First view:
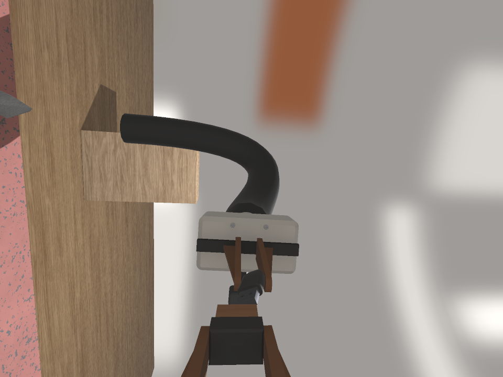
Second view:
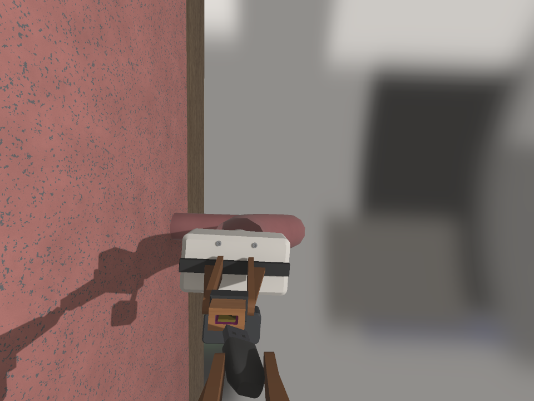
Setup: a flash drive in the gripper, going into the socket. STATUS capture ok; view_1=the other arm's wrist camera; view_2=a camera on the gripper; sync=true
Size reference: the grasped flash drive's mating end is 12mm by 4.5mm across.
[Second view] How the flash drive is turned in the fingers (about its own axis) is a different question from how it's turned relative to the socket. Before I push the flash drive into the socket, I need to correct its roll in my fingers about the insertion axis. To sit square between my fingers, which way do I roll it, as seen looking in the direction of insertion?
Counterclockwise
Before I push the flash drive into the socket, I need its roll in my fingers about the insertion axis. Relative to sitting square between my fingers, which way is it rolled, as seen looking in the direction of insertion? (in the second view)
Clockwise
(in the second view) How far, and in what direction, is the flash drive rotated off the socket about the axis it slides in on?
23.7 degrees clockwise
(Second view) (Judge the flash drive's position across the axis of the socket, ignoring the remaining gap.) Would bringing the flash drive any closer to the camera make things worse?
Yes
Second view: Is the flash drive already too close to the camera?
Yes
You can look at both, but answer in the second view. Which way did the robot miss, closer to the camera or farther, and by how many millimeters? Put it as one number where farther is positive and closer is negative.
-0.8 mm
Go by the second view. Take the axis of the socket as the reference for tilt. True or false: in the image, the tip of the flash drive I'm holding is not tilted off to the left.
False
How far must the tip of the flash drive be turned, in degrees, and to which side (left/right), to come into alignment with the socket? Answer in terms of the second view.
12.6 degrees, right
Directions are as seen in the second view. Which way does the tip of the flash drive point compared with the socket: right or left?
Left
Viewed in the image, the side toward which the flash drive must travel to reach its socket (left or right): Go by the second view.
Left
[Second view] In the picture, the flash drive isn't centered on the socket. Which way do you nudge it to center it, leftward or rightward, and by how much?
Leftward, 5.0 mm
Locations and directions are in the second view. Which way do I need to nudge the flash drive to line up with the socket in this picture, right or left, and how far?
Left, 5.0 mm
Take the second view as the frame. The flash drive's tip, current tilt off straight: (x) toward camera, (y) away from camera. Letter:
x
